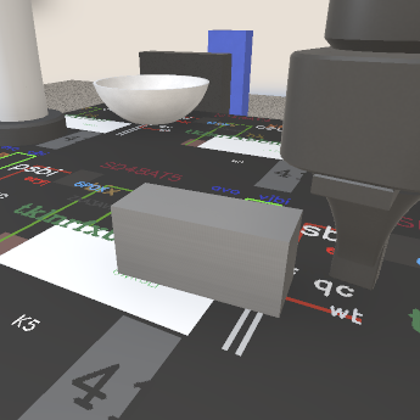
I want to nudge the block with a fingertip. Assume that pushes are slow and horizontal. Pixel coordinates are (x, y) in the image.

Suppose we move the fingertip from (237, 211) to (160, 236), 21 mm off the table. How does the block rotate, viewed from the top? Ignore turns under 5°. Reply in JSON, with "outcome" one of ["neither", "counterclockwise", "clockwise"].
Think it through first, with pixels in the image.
In the image, it goes mostly left.
The center of mass is at (205, 243). Projected to the push's height, it's at (205, 237).
The push's line passes above the center of mass.
Pushing left, above the center of mass, turns it counterclockwise.
Answer: {"outcome": "counterclockwise"}
